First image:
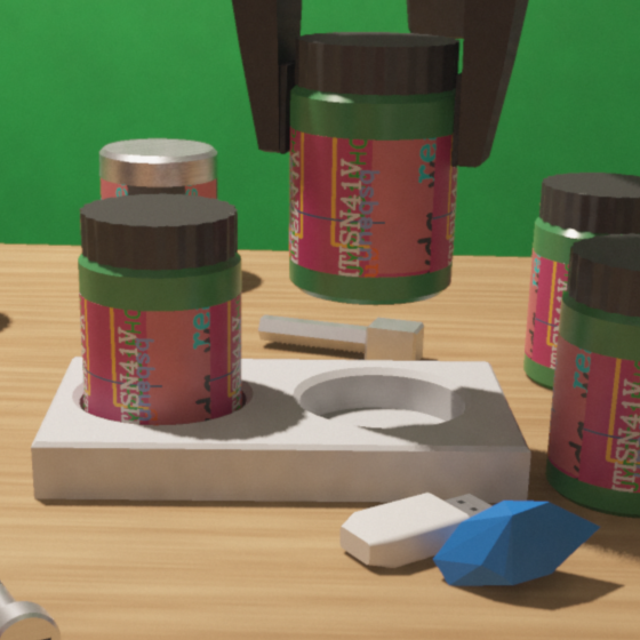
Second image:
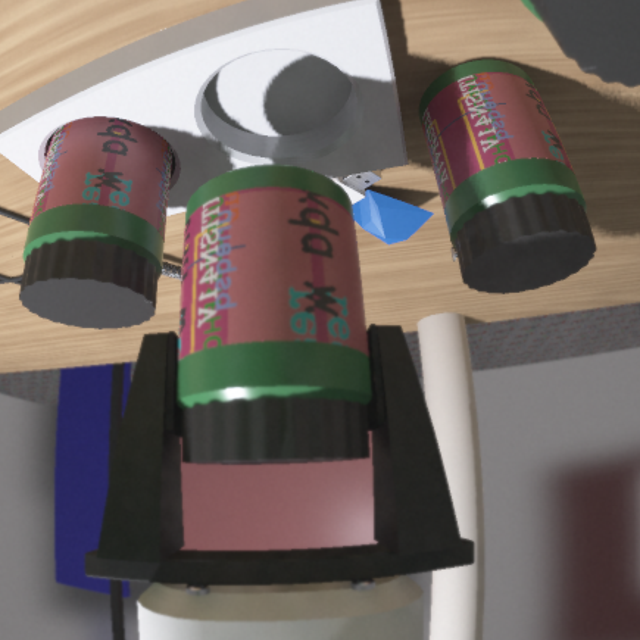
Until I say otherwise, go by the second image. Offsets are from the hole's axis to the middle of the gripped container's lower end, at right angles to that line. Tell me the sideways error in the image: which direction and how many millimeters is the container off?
Left, 4 mm

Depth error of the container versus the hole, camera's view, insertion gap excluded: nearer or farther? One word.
farther
